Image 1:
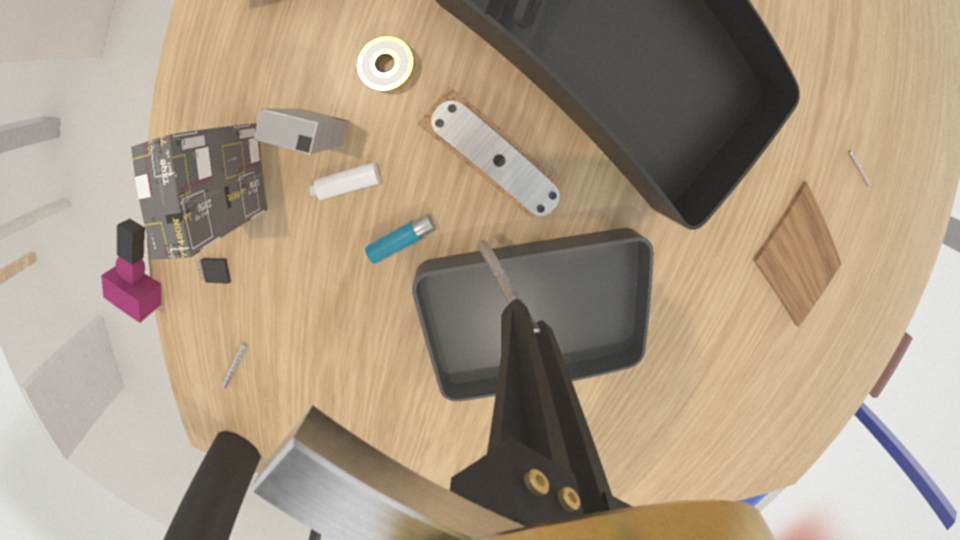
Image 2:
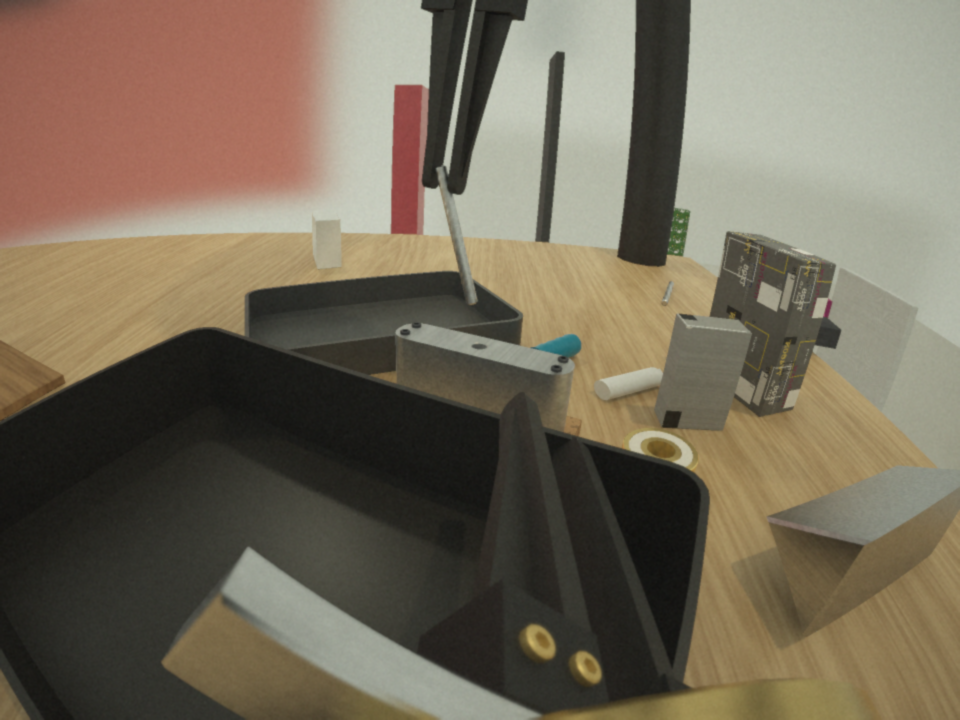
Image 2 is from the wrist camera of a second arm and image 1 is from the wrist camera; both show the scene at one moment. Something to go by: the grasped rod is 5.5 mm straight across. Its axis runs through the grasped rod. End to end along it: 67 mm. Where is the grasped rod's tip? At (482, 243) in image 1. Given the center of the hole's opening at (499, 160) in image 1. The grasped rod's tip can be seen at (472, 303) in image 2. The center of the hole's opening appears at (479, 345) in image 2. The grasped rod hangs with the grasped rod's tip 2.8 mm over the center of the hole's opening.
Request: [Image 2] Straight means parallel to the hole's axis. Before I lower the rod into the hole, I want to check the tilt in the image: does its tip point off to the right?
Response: Yes
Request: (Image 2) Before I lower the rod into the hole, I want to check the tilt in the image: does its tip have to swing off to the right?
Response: No
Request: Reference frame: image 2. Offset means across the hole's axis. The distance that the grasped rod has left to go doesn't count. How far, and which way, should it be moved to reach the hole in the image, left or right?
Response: 4 mm right
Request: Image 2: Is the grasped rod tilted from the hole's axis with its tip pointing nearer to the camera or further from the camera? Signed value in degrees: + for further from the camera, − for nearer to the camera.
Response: -7.4
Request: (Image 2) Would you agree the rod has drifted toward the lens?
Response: No
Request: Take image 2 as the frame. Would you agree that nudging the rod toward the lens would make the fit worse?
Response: No
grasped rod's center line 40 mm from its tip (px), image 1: (509, 291)
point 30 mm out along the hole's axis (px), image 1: (508, 169)
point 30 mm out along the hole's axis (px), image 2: (483, 274)
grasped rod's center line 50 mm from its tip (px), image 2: (448, 201)
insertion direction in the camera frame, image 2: [-0.06, 0.90, 0.43]
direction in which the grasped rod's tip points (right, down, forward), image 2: [0.22, 0.93, 0.30]
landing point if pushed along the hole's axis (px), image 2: (472, 309)
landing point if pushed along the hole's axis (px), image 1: (481, 242)
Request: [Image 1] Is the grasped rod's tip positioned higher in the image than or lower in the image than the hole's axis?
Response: lower
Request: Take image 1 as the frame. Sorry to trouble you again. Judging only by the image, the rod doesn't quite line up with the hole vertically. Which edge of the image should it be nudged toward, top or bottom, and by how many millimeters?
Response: Top, 42 mm
